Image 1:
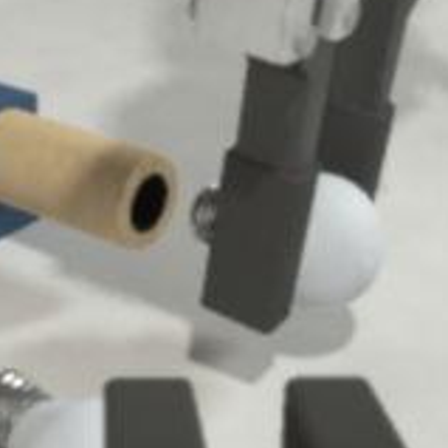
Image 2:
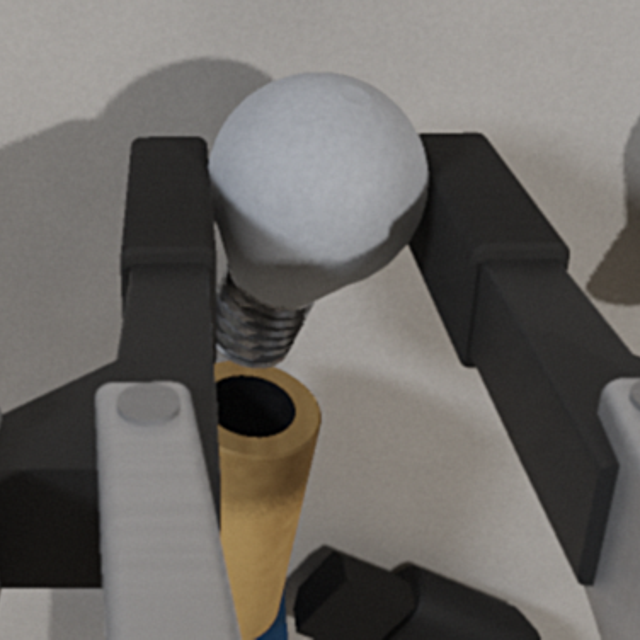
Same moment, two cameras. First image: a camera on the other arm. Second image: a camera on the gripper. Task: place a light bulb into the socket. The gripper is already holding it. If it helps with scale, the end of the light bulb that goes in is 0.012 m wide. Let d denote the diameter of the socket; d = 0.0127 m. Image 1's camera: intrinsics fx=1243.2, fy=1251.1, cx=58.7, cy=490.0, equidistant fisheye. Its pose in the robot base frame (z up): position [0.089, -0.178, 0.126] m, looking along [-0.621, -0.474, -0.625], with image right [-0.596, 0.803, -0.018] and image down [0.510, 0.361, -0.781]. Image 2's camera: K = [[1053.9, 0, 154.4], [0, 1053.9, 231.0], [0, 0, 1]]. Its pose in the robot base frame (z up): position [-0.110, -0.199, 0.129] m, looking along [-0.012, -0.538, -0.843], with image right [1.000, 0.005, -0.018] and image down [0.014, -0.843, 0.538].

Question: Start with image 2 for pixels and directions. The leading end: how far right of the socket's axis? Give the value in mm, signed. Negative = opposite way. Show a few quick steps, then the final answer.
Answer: Leading end at [246, 335], socket at [250, 405]
Gap along the axis ≈ 12.8 mm
Pushed straight in, it lands at [234, 409]
Its miss has a component of 14.8 px left
Scale that way ≈ 7.35 px/mm
Offset = 14.8 / 7.35 = 2.0 mm
=> -2.0
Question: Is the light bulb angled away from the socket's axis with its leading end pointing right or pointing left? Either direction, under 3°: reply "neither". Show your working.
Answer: Leading end at [246, 335]
30 mm back along its center line: [325, 159]
If it were straight, that would be at [281, 129]
The difference has a component of 48.0 px right
At about 8.93 px/mm, that's 48.0 / 8.93 = 5.4 mm
Its tail end leans asin(5.4 / 30) = 10° that way, so its leading end points left
=> left
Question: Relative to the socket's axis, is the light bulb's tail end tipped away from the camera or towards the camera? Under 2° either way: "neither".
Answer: towards
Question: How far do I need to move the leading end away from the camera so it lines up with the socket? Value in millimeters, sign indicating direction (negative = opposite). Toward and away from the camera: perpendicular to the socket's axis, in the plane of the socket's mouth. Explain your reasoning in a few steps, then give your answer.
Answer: Image 2: leading end at [246, 335], socket at [250, 405]
Image 1: leading end at [209, 213], socket at [149, 203]
Let g be the gap along the axis, d the offset away from image 2's camera, and s the offset to the right in image 2
s ≈ -2.0 mm
In image 2 it looks 8.7 mm out along the axis: 0.75 g + 0.66 d + 0.01 s = 8.7
In image 1 it looks -2.1 mm across the axis (down is positive): 0.93 d + 0.36 s = -2.1
Solving: g = 12.9 mm, d = -1.5 mm
=> +1.5
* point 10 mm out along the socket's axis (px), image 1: [190, 218]
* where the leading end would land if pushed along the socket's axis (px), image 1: [156, 194]
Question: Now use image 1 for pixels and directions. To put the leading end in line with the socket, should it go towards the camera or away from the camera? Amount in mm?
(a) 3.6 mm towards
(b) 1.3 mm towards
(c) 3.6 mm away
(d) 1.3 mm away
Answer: b
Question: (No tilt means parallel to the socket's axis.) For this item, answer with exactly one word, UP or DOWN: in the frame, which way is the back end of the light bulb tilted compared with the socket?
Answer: UP
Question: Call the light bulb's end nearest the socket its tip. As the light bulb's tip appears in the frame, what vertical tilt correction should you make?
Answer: Tip tilted up
